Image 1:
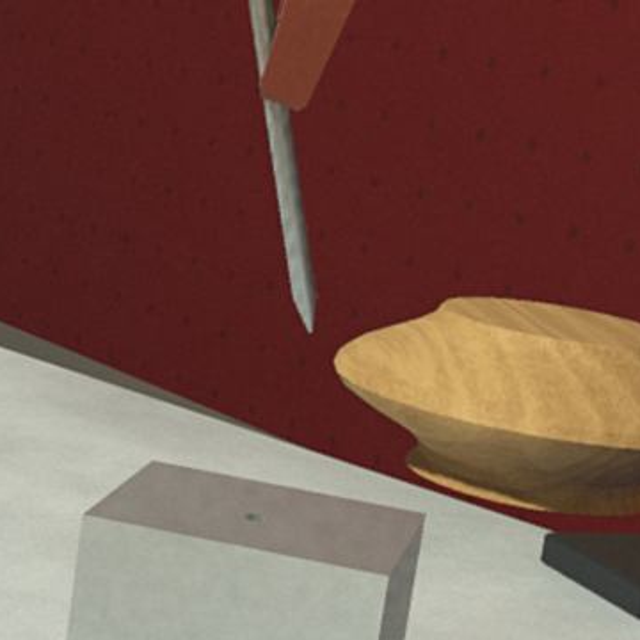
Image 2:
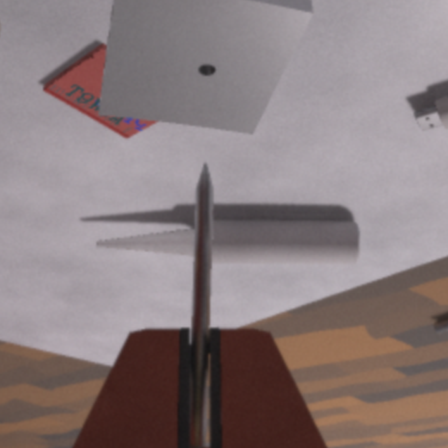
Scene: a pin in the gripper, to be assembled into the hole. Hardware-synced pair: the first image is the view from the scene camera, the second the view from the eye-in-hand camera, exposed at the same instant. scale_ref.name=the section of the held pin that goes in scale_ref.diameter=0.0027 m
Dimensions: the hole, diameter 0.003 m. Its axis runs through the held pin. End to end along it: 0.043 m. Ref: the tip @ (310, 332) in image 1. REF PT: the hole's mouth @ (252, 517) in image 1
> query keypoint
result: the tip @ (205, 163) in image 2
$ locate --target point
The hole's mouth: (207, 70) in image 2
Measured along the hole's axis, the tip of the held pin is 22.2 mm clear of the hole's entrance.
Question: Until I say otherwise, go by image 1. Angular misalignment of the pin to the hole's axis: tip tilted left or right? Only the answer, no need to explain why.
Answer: right
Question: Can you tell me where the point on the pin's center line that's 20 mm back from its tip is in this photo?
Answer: (284, 155)
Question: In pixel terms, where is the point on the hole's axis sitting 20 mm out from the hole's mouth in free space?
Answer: (278, 347)
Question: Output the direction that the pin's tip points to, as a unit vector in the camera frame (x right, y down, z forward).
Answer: [0.16, 0.97, 0.19]
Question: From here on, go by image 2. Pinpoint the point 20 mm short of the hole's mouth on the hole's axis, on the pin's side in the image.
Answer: (206, 163)
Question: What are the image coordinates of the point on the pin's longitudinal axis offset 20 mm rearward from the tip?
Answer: (201, 293)
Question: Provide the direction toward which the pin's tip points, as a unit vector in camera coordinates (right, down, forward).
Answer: [0.03, -1.00, -0.03]
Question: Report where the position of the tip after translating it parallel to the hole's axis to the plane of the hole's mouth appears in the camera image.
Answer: (206, 57)
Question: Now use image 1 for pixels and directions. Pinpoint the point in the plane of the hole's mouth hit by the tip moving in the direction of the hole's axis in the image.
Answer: (281, 521)
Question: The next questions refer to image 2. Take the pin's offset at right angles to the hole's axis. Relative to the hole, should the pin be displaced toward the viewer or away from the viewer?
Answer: Away from the viewer
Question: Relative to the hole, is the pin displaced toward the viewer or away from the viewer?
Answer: Toward the viewer
